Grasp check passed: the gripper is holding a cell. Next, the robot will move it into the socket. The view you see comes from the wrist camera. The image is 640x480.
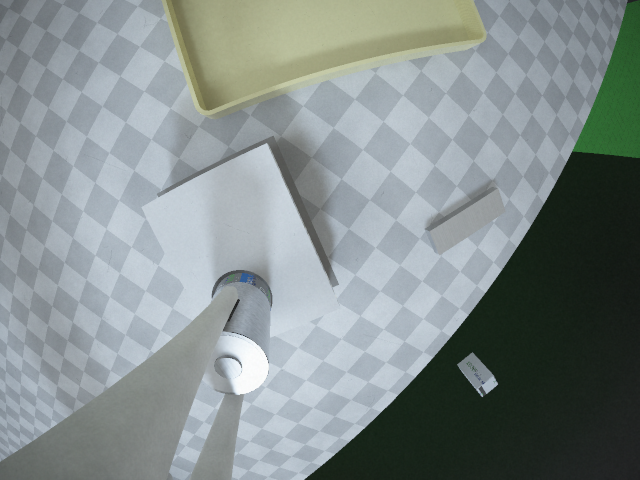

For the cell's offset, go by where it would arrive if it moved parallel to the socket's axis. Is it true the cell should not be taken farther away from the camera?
No
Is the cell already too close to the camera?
Yes
